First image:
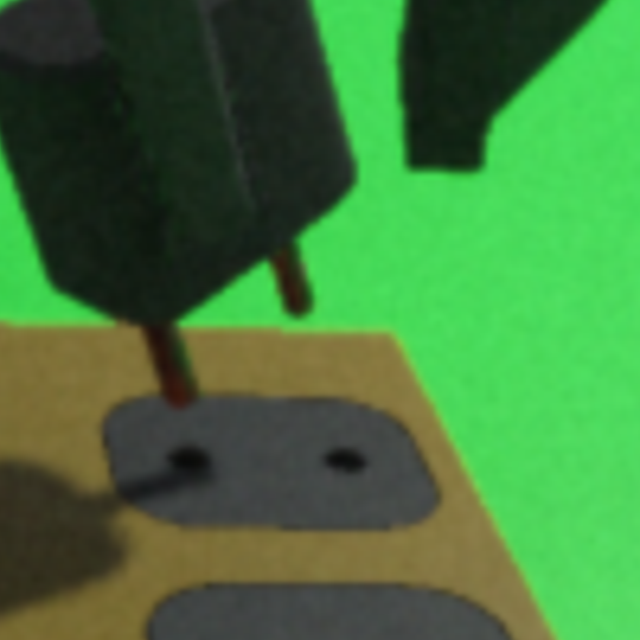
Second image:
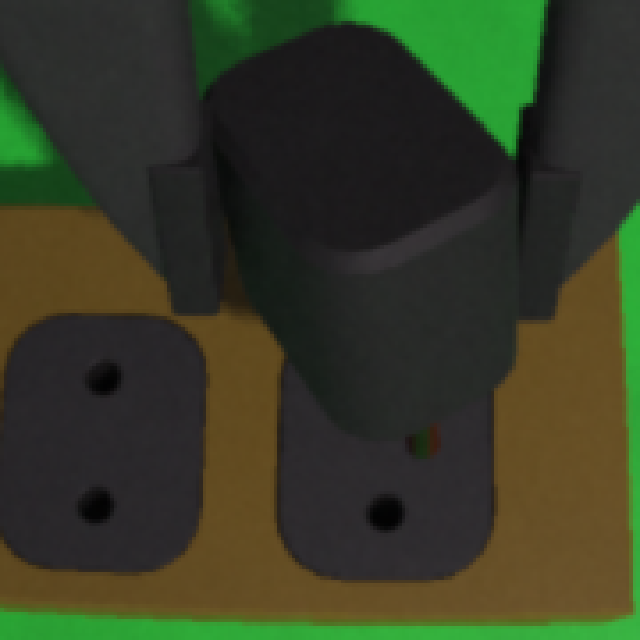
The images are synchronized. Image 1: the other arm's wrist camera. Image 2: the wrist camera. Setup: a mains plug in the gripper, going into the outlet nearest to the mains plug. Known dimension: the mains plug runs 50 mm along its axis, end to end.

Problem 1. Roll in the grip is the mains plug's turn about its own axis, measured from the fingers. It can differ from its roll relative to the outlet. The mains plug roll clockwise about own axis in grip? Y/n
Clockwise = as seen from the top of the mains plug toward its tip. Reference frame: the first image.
No
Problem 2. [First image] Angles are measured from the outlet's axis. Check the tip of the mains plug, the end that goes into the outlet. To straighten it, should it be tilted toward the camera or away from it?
Toward the camera
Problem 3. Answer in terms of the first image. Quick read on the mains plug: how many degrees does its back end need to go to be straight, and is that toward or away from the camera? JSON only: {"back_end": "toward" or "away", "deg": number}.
{"back_end": "away", "deg": 10}
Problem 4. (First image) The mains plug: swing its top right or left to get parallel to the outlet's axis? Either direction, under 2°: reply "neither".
Right
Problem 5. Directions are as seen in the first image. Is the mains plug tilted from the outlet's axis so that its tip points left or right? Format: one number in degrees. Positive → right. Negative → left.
+20
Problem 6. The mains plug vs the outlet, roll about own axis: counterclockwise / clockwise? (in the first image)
Counterclockwise
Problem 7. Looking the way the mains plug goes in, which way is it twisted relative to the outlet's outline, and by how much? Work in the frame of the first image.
Counterclockwise, 31°
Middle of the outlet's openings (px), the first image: (267, 458)
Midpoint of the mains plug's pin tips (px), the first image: (243, 354)
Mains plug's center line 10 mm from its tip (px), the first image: (221, 284)
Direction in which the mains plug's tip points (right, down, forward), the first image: [0.27, 0.88, 0.40]
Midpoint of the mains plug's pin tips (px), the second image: (386, 396)
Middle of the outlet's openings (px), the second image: (385, 446)
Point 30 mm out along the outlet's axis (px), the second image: (387, 401)
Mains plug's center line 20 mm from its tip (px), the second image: (374, 303)
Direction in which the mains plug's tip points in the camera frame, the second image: [0.11, 0.68, 0.72]
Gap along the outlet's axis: 14 mm
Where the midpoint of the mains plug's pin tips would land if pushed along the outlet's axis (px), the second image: (385, 417)
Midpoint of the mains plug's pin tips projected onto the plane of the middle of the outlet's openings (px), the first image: (232, 457)
